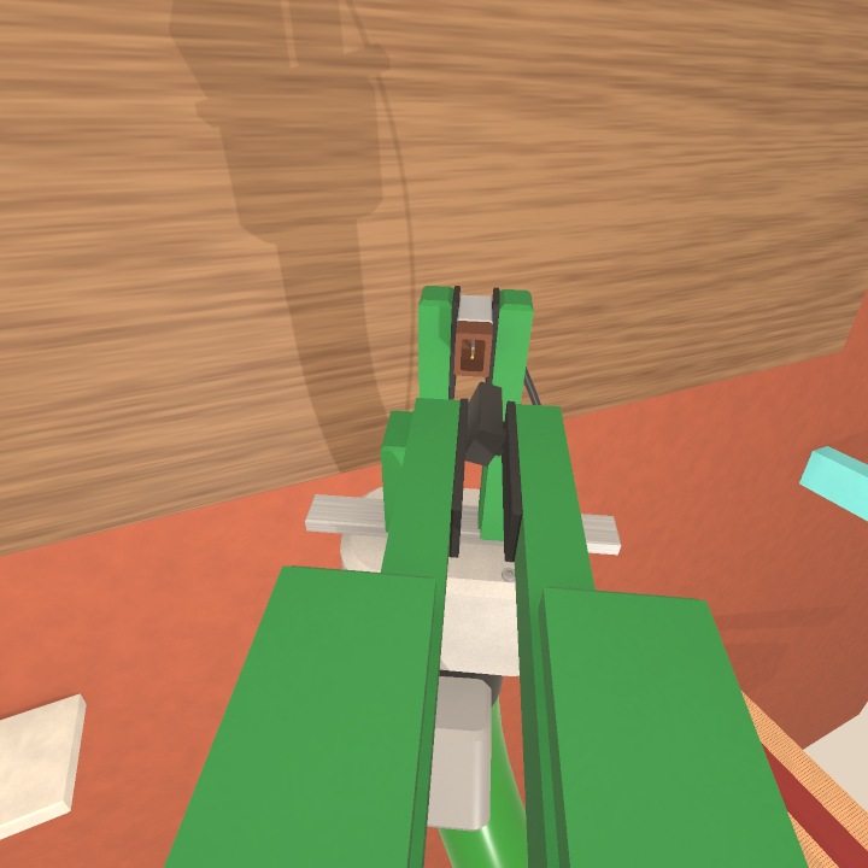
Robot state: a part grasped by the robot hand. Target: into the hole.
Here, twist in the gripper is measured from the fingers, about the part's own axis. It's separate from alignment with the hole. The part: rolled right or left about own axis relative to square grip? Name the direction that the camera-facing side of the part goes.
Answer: right
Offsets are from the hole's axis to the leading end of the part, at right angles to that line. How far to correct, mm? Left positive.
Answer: 2.9 mm
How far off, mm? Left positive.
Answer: -2.9 mm
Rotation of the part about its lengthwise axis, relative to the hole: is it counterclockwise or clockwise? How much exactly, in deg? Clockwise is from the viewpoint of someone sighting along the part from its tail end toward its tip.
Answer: clockwise, 18°
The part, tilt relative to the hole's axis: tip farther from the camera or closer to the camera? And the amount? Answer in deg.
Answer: closer, 10°
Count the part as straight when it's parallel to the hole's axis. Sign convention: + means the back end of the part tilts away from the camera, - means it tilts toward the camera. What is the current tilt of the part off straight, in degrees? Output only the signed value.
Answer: +10
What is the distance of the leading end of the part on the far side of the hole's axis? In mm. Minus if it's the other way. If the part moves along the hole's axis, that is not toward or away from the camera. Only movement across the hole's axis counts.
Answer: -1.4
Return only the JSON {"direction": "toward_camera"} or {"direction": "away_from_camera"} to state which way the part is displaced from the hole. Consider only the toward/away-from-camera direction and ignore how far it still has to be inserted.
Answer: {"direction": "toward_camera"}
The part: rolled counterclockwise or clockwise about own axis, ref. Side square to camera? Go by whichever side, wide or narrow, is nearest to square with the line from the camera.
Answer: clockwise
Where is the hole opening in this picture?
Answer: (472,355)
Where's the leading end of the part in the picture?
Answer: (484,396)
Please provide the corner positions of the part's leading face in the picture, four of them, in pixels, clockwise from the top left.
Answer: (480,380), (502,386), (487,412), (466,405)
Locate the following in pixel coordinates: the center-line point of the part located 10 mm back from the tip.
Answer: (483,431)
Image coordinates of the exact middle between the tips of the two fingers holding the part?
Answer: (485,422)
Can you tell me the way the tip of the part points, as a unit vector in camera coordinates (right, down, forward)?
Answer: [0.07, -0.74, 0.67]
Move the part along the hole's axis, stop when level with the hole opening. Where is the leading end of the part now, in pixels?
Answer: (484,350)
